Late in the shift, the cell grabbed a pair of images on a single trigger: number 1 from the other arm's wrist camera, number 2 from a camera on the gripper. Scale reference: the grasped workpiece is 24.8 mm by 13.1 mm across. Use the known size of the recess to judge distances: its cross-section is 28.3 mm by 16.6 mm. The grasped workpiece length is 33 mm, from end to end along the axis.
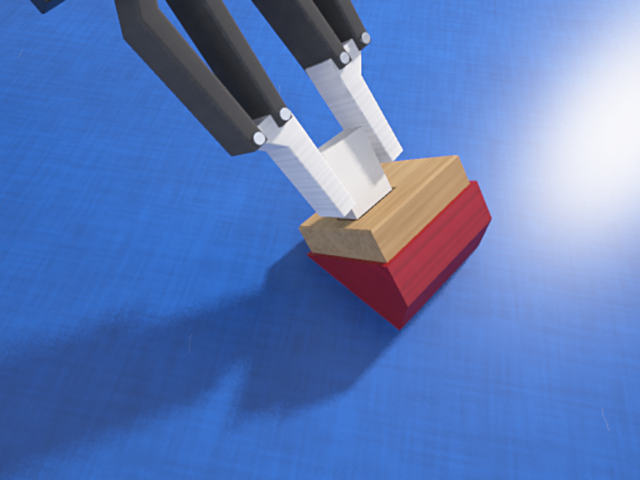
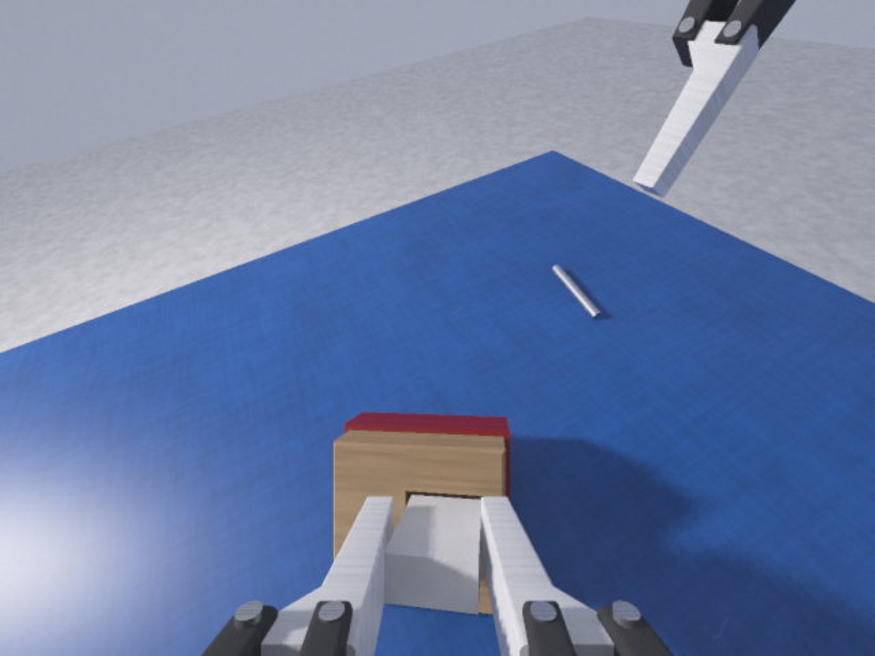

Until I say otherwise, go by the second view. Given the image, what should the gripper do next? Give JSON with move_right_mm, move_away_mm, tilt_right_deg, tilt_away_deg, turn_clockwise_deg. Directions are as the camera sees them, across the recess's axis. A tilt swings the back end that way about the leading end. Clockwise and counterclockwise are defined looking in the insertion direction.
{"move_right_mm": -0.6, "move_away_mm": 0.7, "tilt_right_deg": 0, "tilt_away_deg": 0, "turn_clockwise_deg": 0}
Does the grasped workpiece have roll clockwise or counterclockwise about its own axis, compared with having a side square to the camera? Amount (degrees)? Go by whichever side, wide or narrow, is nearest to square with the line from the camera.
13.5° counterclockwise
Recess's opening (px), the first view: (366, 203)
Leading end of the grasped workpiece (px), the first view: (365, 203)
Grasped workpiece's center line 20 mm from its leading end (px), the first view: (347, 166)
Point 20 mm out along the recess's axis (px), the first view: (347, 166)
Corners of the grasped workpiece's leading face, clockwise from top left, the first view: (339, 218), (373, 190), (392, 189), (357, 219)
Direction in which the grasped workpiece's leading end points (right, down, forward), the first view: [0.45, 0.81, 0.37]
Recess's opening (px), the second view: (444, 517)
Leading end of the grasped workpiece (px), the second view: (446, 515)
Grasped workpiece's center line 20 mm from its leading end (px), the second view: (437, 551)
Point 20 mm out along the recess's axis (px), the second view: (435, 552)
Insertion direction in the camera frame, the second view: [0.14, 0.01, 0.99]
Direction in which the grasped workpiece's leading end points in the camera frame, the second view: [0.15, 0.00, 0.99]
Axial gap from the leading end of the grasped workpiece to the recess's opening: 0.2 mm
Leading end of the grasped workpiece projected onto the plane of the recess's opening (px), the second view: (446, 515)
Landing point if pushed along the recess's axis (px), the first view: (366, 204)
